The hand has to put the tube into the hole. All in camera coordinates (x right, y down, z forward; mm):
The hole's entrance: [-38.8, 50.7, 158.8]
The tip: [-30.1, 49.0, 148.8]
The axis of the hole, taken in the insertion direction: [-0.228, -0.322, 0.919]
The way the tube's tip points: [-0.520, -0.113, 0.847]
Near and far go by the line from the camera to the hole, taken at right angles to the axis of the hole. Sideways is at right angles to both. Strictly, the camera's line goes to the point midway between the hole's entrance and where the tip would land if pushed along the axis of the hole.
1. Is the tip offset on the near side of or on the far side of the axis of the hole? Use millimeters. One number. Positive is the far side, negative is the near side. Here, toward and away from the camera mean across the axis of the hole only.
-5.2

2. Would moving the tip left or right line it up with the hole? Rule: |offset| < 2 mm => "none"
Left

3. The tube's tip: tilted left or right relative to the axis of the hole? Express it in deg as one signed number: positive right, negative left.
-18

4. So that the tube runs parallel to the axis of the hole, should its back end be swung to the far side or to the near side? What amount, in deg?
11 degrees to the far side
